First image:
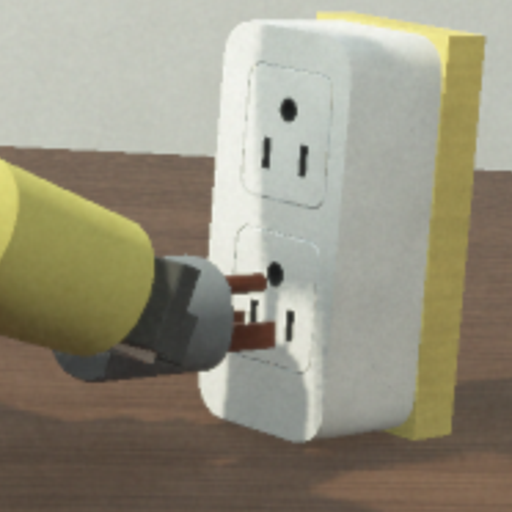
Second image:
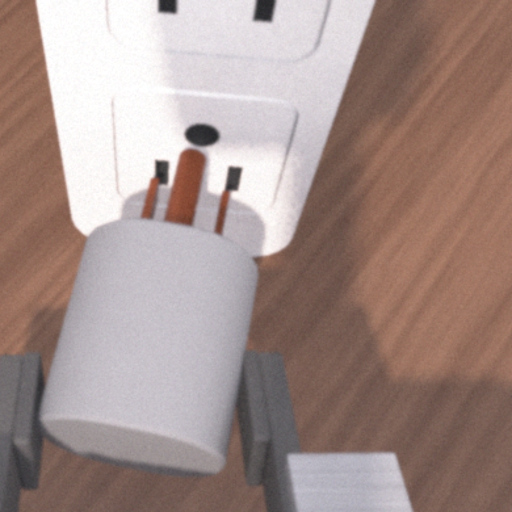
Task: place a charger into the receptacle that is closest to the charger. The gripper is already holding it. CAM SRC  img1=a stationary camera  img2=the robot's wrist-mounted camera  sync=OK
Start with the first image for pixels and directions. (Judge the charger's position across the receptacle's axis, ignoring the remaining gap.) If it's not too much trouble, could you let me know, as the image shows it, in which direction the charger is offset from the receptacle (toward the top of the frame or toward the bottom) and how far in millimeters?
Toward the bottom of the frame, 1.6 mm

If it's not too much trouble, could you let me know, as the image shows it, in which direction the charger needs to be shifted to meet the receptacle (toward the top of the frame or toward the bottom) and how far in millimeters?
Toward the top of the frame, 1.6 mm

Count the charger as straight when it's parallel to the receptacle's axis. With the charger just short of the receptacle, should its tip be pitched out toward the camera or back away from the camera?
Back away from the camera

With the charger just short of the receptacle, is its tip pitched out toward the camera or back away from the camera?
Out toward the camera

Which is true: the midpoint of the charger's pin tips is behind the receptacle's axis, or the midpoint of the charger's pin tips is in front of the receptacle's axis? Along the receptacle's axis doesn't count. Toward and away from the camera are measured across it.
Behind

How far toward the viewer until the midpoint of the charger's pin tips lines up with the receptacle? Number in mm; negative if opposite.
1.6
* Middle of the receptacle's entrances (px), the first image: [273, 299]
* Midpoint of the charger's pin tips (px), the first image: [261, 307]
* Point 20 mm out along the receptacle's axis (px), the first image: [207, 305]
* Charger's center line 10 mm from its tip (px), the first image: [225, 310]
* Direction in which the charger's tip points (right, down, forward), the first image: [0.73, -0.02, 0.68]
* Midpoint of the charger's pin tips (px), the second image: [191, 176]
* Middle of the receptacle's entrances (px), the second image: [199, 157]
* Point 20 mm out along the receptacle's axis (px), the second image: [191, 260]
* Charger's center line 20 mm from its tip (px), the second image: [168, 278]
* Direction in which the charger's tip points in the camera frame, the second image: [0.19, -0.91, 0.38]
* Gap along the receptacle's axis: 2.5 mm
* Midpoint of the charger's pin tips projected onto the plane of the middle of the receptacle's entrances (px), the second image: [192, 164]
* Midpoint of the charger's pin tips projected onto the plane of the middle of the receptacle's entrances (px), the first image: [269, 306]

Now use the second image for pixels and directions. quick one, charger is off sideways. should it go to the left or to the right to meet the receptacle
to the right
